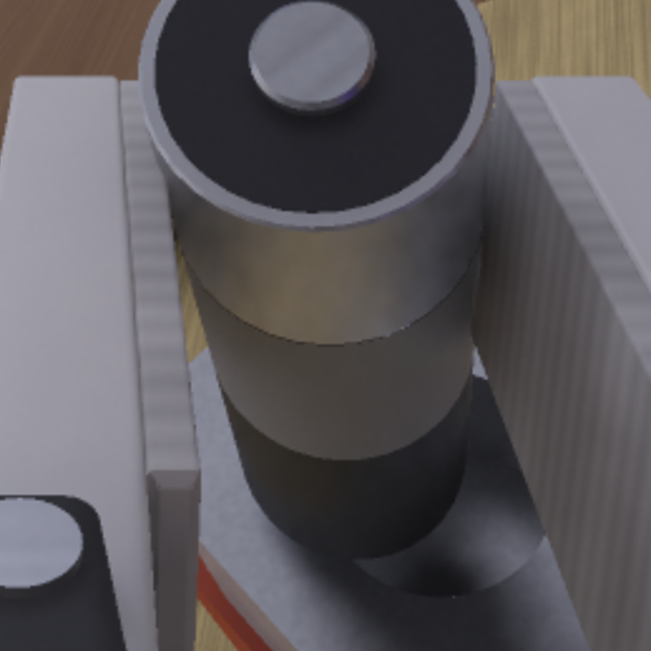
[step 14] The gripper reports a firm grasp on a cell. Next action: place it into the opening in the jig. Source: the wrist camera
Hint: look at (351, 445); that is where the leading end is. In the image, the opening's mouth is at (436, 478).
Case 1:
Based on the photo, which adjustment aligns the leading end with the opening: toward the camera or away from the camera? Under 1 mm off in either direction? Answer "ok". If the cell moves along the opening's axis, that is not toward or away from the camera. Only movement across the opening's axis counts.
toward
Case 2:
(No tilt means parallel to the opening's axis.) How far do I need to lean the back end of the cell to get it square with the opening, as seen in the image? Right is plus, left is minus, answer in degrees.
-5°
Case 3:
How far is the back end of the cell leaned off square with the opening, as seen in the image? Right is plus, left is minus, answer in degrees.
5°
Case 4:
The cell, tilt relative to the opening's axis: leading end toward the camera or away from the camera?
away
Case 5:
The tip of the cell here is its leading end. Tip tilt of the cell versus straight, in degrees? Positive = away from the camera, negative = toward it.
+8°
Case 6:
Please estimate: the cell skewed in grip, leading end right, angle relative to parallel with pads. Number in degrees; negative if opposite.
10
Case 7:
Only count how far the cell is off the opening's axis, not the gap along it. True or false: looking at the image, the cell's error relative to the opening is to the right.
False
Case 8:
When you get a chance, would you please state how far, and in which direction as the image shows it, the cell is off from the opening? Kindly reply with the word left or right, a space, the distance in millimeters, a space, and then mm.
left 5.6 mm
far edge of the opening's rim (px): (397, 374)
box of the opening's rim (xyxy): [320, 369, 556, 596]
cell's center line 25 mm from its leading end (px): (340, 337)
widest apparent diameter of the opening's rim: 238 px
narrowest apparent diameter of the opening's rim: 227 px
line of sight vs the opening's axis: 23°
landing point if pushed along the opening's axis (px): (356, 457)
